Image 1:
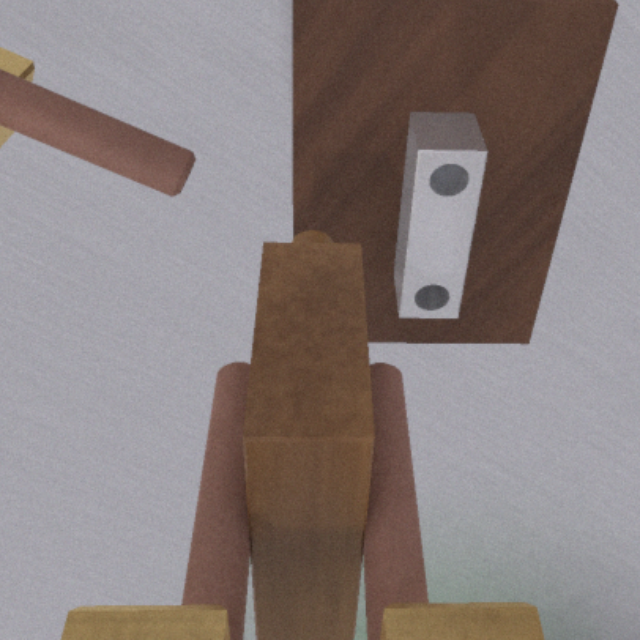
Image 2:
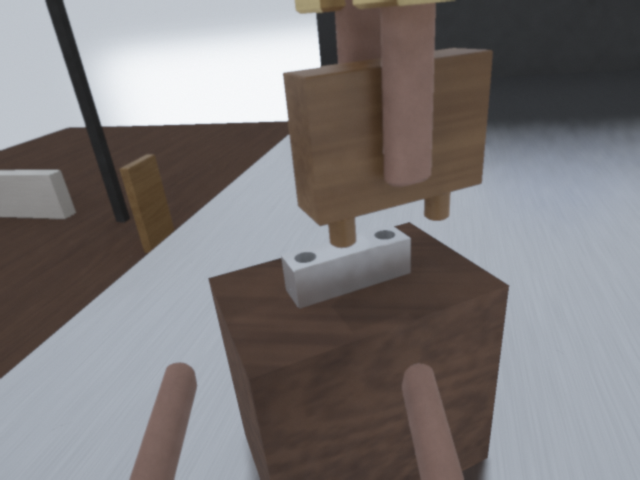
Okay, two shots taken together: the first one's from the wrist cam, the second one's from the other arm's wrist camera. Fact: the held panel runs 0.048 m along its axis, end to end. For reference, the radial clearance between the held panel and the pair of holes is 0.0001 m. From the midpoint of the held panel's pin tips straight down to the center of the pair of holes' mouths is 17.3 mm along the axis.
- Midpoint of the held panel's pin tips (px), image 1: (311, 309)
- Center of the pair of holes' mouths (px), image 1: (440, 242)
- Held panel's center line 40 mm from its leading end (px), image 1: (307, 501)
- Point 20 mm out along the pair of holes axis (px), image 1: (454, 309)
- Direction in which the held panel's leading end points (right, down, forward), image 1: [-0.03, -0.56, 0.83]
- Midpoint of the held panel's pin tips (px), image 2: (391, 229)
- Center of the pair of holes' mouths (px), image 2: (346, 245)
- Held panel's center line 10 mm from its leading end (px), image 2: (391, 198)
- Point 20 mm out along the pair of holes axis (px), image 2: (342, 195)
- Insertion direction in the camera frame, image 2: [0.08, 0.89, 0.45]
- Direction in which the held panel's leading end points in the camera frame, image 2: [0.08, 0.89, 0.45]
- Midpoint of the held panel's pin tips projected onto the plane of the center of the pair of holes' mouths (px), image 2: (392, 277)
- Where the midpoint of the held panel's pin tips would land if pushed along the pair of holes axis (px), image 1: (312, 251)

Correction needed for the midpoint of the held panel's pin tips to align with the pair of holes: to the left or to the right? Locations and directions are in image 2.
Left

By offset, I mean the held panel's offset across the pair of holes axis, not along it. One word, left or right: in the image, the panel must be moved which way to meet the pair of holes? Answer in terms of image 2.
left

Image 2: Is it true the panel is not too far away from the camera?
Yes

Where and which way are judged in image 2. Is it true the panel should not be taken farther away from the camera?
No

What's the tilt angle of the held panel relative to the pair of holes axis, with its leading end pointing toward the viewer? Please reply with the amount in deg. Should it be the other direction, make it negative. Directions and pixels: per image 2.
0.0
